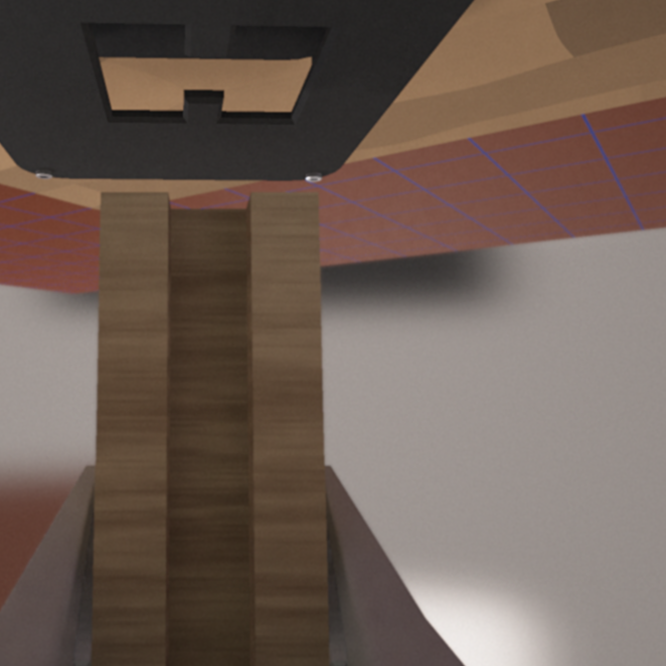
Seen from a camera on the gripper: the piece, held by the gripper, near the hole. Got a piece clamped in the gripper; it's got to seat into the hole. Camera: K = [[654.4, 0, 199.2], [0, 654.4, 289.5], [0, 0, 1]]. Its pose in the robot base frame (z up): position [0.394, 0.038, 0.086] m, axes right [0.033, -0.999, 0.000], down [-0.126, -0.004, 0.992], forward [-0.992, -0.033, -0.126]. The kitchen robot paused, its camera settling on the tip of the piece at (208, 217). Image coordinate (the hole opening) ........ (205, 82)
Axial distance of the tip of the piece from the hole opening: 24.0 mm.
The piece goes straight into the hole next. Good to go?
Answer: Yes. It's lined up and straight, so slide it straight in.

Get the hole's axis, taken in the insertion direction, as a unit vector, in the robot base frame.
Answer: [0.00, 0.00, -1.00]

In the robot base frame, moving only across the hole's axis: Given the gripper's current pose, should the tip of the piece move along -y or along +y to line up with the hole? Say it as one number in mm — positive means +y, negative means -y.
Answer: 0.4

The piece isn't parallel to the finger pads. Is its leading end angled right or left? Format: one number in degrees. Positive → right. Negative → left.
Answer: 0

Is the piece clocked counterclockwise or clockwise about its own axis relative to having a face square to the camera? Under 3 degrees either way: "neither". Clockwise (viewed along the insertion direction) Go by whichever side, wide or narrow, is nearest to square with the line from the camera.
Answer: neither

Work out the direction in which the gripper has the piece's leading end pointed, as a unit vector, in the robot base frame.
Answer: [0.00, 0.00, -1.00]

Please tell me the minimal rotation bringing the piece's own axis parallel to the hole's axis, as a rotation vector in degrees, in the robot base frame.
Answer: [0, 0, 0]
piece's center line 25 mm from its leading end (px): (208, 366)
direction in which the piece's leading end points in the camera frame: [0.00, -0.99, 0.13]
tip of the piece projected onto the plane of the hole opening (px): (207, 82)
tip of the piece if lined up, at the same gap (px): (206, 217)
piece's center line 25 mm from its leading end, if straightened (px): (208, 366)
